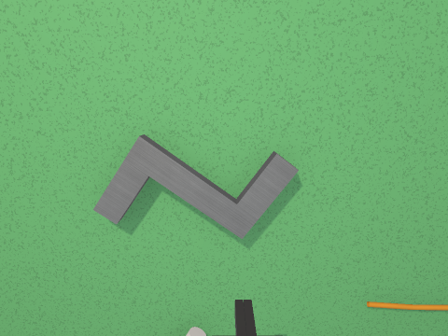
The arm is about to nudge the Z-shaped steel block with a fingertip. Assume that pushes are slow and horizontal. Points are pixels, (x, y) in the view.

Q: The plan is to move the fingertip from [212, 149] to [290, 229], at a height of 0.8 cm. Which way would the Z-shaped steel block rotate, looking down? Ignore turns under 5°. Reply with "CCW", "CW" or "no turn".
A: CW
